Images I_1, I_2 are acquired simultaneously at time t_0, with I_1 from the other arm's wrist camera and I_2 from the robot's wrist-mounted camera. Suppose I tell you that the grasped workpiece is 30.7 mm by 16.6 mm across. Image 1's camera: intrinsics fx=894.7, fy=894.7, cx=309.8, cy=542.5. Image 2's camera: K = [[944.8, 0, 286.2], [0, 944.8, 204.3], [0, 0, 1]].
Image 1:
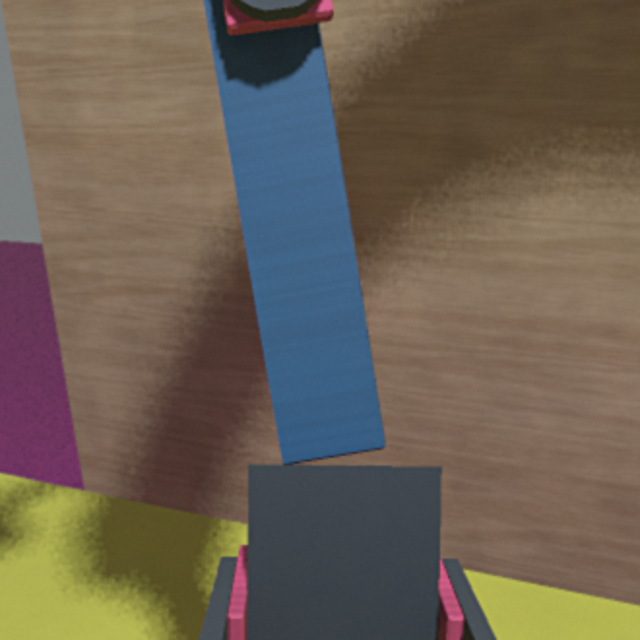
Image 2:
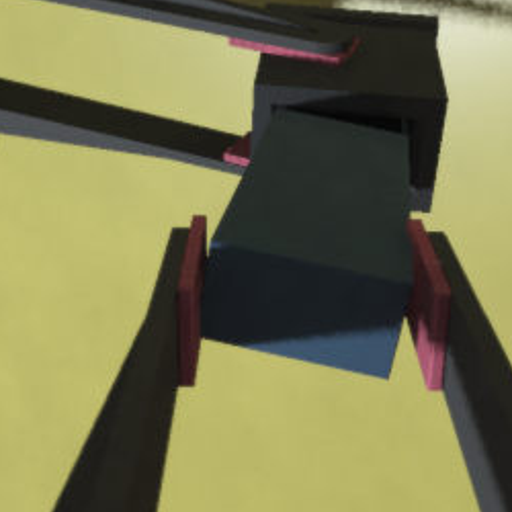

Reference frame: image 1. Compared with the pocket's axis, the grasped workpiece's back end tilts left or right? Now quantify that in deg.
left, 10.1°
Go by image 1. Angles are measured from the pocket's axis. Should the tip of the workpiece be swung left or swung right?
It should be swung left.
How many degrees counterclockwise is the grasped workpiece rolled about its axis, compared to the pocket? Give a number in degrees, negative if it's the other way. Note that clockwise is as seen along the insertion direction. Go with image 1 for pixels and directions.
-6.3
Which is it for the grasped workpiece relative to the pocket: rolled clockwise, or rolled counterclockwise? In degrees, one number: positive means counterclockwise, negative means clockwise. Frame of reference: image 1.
-6.3
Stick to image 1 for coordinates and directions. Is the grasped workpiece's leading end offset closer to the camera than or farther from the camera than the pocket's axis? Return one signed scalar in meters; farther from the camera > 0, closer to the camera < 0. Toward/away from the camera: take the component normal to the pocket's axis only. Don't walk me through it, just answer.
-0.002
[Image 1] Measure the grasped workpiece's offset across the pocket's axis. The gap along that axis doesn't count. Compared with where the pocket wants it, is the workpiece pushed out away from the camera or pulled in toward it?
Pulled in
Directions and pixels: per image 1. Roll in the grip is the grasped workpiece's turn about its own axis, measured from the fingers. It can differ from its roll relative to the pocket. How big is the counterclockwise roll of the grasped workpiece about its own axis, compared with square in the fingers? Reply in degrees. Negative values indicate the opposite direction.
-9.1
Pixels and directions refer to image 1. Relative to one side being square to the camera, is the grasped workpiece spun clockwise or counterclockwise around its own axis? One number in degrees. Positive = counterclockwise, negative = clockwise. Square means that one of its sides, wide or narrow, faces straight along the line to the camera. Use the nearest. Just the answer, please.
-3.5
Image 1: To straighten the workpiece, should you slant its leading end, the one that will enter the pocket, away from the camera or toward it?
toward
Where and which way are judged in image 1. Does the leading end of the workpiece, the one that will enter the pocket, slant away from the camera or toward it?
away
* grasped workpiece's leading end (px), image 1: (339,454)
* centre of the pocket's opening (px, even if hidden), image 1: (338,470)
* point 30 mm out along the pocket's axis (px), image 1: (340,300)
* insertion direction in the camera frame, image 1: [-0.01, 1.00, 0.05]
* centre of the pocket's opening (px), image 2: (344,150)
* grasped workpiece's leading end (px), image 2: (334,155)
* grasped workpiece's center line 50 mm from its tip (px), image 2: (317,234)
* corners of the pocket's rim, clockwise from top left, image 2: (280,112), (416,122), (407,188), (276,177)
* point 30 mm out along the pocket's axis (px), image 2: (343,216)
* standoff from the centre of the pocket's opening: 0.003 m
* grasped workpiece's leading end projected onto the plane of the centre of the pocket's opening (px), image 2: (334,149)
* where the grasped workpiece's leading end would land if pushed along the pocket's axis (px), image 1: (339,469)
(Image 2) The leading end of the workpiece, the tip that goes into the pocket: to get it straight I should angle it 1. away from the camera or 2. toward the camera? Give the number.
2
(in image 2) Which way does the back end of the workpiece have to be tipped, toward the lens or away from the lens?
Away from the lens
